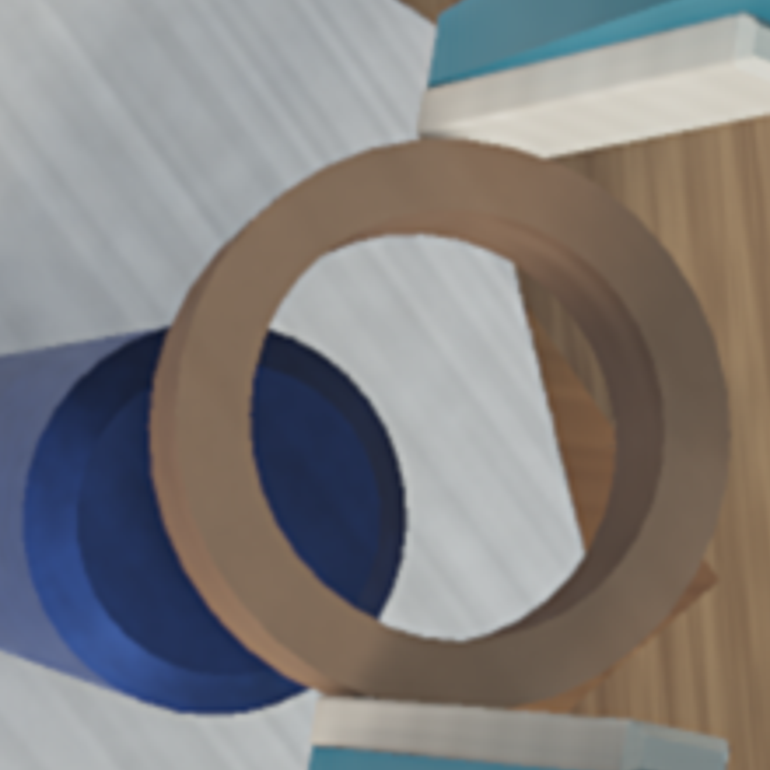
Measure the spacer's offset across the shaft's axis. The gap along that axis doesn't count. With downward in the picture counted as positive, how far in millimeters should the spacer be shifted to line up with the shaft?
+3.9 mm
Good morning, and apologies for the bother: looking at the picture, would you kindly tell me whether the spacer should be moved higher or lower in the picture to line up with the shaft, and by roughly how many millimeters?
Lower, by 3.9 mm
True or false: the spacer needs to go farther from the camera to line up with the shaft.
False
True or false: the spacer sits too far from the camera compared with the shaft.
True
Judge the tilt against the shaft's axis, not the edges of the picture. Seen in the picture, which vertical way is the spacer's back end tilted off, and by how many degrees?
Up, 6°
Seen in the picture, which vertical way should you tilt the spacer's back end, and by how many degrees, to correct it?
Down, 6°
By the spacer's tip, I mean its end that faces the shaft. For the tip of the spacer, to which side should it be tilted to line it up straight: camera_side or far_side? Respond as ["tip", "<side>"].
["tip", "camera_side"]
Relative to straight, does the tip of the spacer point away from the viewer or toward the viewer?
away
